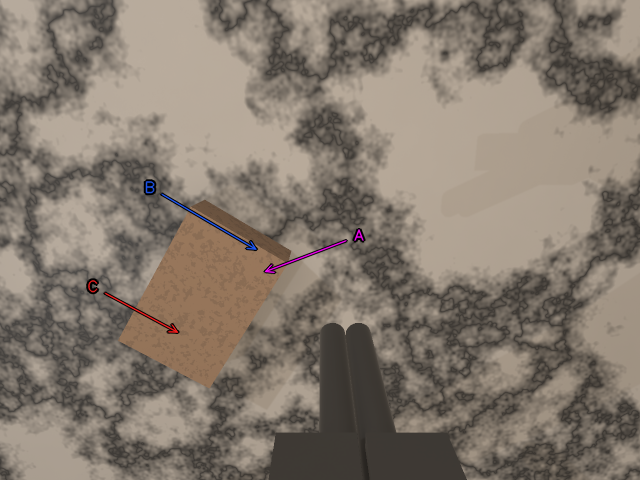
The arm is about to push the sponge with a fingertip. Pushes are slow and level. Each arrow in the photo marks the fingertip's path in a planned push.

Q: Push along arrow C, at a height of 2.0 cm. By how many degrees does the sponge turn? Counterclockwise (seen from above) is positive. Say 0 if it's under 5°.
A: 29
